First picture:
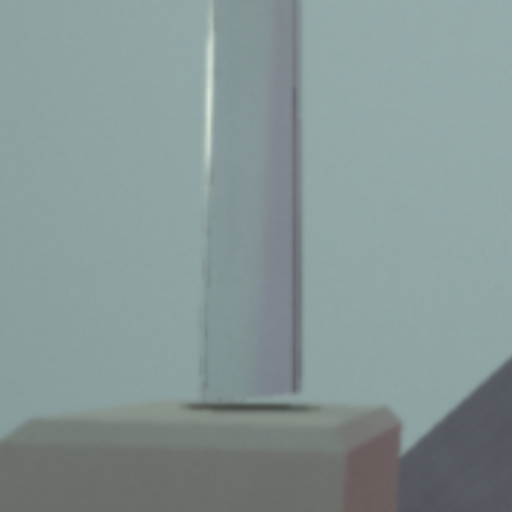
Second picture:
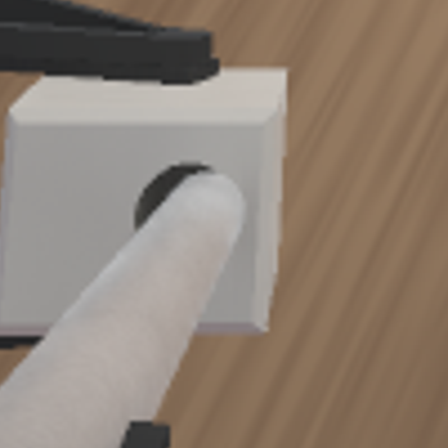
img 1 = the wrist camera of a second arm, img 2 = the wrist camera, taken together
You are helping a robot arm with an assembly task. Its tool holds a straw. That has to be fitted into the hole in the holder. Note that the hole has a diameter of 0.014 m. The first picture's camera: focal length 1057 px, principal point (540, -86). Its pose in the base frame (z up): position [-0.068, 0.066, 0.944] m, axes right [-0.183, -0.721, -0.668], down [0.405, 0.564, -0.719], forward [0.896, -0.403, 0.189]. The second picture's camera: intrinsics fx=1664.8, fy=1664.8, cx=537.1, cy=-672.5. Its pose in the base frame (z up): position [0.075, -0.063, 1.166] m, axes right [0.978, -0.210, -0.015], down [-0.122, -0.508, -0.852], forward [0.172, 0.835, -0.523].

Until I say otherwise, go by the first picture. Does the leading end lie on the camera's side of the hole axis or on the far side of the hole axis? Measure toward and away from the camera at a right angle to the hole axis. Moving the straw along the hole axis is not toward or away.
Far side
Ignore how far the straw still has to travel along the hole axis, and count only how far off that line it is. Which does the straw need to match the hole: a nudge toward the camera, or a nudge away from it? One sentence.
It needs a nudge toward the camera.
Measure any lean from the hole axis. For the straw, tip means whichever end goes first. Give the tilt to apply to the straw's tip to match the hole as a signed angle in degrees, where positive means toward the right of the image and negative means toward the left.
-6.4°
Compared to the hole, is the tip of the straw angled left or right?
Right.
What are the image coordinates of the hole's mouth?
(251, 407)
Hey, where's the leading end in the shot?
(250, 397)
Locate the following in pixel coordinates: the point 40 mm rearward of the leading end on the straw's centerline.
(254, 24)
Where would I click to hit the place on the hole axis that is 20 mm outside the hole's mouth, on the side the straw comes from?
(274, 202)
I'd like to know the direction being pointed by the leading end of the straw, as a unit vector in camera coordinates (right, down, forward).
[0.09, 0.92, -0.38]
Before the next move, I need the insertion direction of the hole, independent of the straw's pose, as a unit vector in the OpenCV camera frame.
[-0.02, 0.93, -0.38]
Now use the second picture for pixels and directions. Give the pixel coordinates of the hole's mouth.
(186, 220)
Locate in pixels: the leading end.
(205, 214)
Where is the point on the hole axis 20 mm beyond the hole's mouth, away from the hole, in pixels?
(169, 262)
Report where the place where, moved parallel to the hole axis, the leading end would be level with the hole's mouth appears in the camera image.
(205, 213)
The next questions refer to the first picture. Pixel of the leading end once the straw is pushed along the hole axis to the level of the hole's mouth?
(249, 405)
